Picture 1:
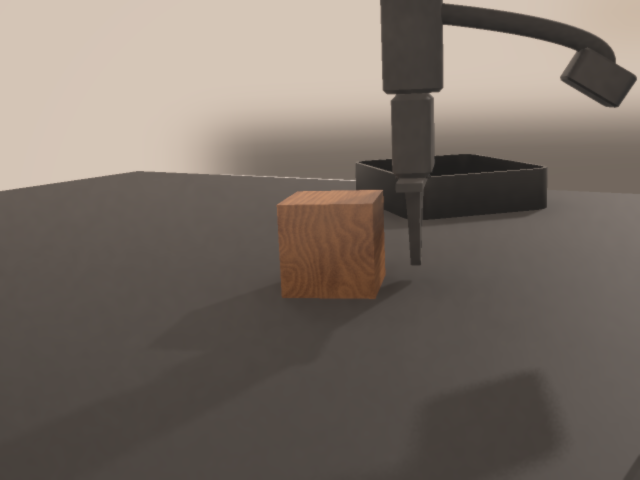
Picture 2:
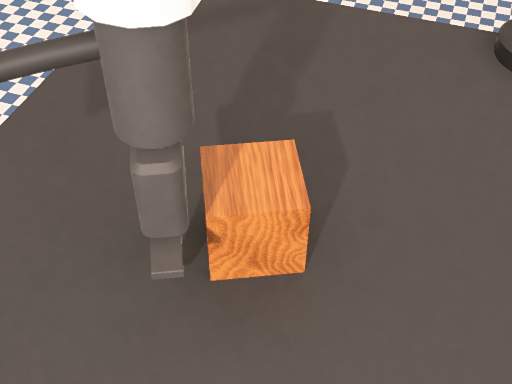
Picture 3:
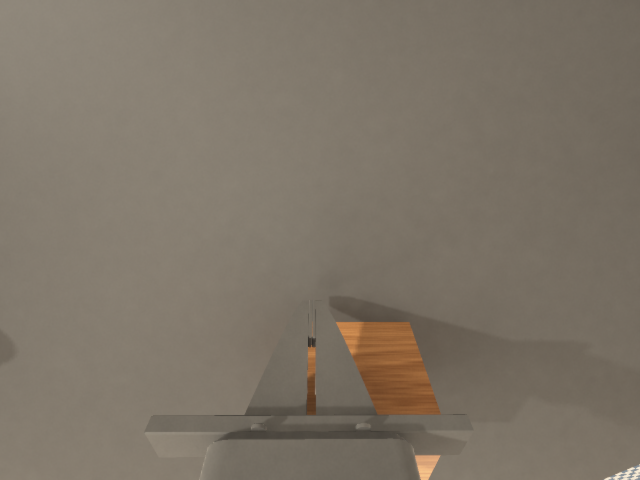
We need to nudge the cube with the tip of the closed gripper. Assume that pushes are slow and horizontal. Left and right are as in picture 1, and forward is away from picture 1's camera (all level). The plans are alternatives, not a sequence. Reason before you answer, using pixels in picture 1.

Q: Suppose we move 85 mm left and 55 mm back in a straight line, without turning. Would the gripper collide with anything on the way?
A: Path of the gripper's tip: (416, 264) to (297, 288)
Height above the table: 10 mm to 10 mm
After 25 mm, a finger hits the cube at (379, 194).
Answer: Yes

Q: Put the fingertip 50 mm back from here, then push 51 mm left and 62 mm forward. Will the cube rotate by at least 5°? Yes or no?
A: Center of mass: (334, 242)
Path: (426, 281) to (346, 263)
Looking along the push, its line passes 24 mm right of the center of mass.
Pushing on the right turns it counterclockwise.
Answer: Yes

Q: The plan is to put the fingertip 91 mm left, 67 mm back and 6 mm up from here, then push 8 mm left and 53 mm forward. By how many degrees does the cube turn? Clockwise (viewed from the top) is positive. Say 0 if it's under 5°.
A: Center of mass: (334, 242)
Path: (287, 285) to (278, 266)
Looking along the push, its line passes 39 mm left of the center of mass.
Pushing on the left turns it clockwise.
Answer: 46

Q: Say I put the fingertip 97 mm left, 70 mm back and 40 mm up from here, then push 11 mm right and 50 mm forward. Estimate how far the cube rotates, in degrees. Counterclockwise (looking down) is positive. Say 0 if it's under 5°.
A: Center of mass: (334, 242)
Path: (274, 235) to (294, 220)
Looking along the push, its line passes 25 mm left of the center of mass.
Pushing on the left turns it clockwise.
Answer: -29

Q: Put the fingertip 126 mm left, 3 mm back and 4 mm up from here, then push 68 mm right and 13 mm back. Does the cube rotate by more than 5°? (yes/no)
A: Center of mass: (334, 242)
Path: (243, 267) to (338, 267)
Looking along the push, its line passes 1 mm right of the center of mass.
That leaves almost no lever to turn it.
Answer: no
